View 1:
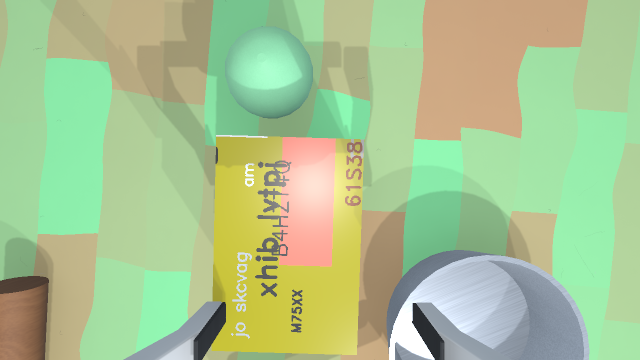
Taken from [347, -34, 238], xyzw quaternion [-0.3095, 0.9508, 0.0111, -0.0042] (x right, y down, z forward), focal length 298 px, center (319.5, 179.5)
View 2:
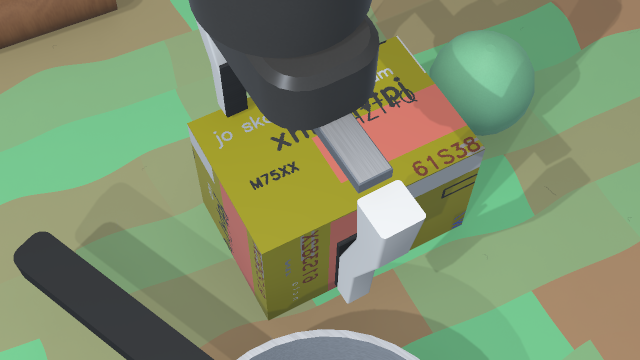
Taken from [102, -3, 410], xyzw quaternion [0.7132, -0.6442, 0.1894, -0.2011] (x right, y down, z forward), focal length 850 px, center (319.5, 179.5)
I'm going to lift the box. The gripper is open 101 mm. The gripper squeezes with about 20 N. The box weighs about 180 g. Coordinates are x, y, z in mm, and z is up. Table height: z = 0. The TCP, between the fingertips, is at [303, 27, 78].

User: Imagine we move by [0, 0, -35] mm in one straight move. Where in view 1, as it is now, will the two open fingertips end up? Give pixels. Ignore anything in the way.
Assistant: [242, 287] and [395, 287]

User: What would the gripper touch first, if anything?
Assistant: The box
